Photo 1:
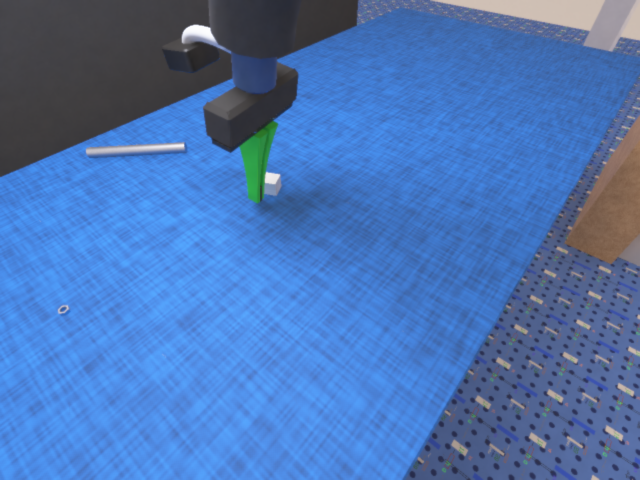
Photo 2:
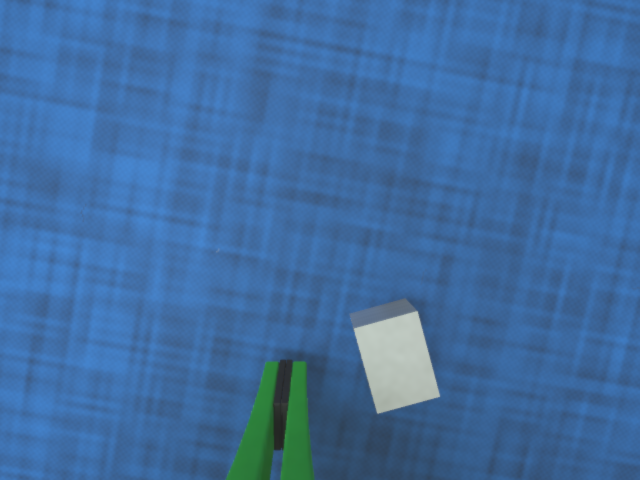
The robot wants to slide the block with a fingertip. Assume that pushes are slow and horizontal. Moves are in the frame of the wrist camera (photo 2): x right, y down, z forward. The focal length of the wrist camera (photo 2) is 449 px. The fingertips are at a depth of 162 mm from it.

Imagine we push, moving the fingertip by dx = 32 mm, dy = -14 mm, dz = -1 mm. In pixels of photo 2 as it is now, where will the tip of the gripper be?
[375, 340]

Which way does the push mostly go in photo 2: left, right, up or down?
right

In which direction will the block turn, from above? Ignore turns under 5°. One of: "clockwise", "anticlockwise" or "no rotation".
clockwise
